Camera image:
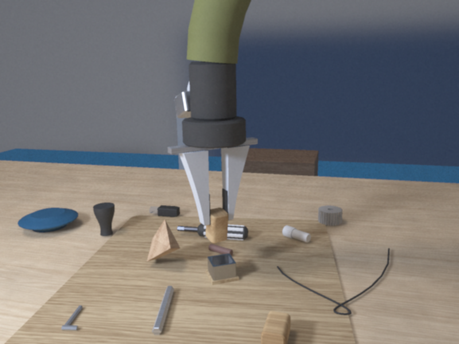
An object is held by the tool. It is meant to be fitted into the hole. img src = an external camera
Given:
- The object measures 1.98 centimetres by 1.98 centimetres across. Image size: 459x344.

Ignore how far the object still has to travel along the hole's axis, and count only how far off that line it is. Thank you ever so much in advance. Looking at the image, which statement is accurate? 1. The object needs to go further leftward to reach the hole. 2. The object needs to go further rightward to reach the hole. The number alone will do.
2

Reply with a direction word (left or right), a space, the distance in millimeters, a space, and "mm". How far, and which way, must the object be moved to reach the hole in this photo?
right 5 mm

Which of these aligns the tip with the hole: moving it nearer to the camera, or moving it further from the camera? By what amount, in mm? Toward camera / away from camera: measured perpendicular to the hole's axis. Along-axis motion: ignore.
Unclear from this view: probably between 12 mm nearer and 1 mm nearer. I'd look again from closer, or from another side.

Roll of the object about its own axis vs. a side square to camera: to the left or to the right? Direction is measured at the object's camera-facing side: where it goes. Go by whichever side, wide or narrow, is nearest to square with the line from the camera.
right

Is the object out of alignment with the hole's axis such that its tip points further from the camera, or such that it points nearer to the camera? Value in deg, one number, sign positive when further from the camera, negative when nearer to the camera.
8

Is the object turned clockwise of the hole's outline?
No.

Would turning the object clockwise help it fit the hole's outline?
Yes.

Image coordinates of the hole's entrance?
[221, 259]

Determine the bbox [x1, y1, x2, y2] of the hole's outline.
[209, 254, 233, 265]

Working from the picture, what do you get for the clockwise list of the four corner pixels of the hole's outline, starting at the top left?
[209, 257], [228, 254], [233, 262], [214, 265]

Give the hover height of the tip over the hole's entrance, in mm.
25 mm

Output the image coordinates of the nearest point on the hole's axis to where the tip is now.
[220, 239]

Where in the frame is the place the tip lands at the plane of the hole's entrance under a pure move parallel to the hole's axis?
[216, 258]

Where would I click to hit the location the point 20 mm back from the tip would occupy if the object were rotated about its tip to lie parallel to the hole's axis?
[215, 221]
